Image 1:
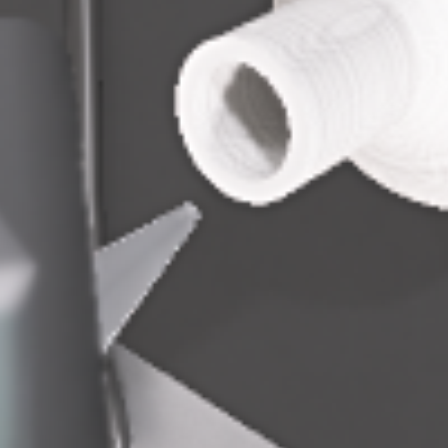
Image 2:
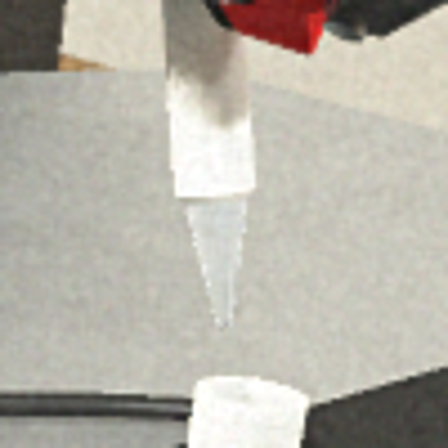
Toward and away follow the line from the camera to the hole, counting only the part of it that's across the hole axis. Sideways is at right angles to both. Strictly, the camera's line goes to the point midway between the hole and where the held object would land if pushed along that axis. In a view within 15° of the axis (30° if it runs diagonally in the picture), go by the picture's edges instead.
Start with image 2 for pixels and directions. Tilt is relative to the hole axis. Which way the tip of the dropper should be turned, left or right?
It should be turned to the left.

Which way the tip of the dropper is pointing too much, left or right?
It points too much to the right.

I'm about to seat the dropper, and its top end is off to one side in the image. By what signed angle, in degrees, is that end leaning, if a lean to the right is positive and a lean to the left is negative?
-12.8°

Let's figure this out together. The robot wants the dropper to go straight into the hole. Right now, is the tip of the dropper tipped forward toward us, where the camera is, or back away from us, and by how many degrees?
Forward toward us, 3.9 degrees.

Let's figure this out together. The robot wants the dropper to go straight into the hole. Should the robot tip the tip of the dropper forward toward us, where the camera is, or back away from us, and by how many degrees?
Back away from us, 3.9 degrees.

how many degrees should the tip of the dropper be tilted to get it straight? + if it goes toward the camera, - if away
-3.9°

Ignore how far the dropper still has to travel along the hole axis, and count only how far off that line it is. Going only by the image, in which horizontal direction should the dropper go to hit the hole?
Rightward
